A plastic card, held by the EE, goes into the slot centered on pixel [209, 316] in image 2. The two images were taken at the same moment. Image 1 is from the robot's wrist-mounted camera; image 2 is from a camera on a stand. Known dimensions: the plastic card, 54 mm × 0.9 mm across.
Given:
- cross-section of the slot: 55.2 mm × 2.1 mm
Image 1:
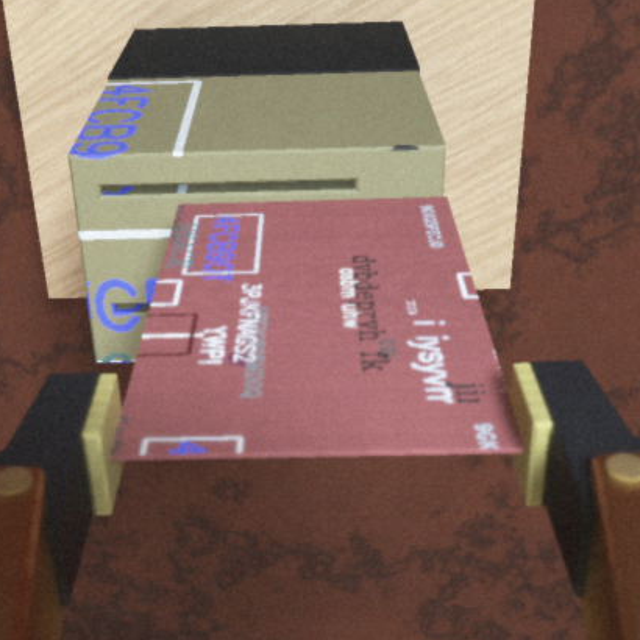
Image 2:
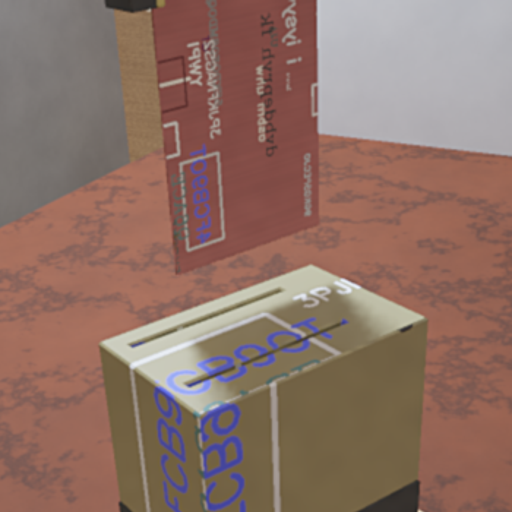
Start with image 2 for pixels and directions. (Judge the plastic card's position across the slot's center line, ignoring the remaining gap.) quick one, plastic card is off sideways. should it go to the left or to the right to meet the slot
to the left
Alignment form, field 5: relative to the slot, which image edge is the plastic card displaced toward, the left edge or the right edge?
Right edge
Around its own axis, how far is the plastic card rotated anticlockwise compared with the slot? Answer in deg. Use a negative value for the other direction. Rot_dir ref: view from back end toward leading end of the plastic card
0
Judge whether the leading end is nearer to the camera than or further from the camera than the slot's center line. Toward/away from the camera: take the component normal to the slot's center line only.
further
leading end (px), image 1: (312, 202)
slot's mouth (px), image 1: (227, 188)
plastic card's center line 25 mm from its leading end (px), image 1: (312, 255)
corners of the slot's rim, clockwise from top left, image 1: (101, 187), (353, 181), (353, 190), (102, 196)
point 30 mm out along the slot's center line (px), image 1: (218, 247)
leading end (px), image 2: (250, 249)
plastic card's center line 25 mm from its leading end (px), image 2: (246, 168)
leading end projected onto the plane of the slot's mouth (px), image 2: (252, 295)
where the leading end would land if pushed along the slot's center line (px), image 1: (311, 174)
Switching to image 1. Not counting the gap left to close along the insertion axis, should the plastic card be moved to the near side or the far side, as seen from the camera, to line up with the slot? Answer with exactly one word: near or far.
far
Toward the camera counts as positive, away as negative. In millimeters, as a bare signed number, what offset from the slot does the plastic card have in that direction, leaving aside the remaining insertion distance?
5
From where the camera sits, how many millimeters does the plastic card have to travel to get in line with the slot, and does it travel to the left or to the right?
18 mm, to the left
